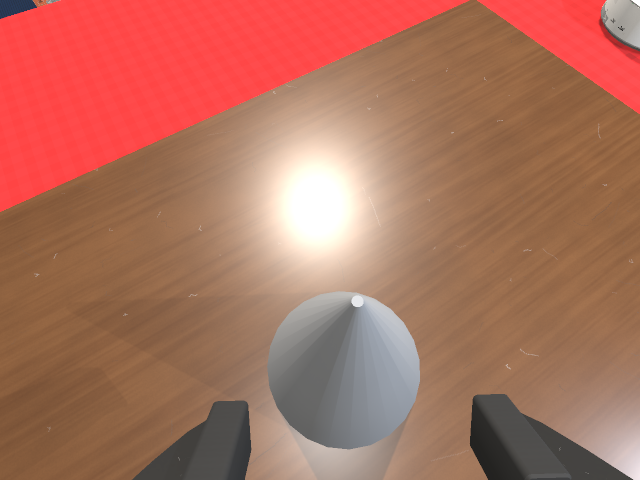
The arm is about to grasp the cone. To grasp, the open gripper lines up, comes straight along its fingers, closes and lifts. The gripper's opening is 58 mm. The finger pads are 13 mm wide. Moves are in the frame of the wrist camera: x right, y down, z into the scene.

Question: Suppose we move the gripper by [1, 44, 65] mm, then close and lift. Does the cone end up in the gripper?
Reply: No

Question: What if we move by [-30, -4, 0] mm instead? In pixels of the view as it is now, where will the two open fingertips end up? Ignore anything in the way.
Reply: [136, 410] and [357, 405]

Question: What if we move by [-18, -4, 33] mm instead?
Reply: [214, 371] and [382, 366]
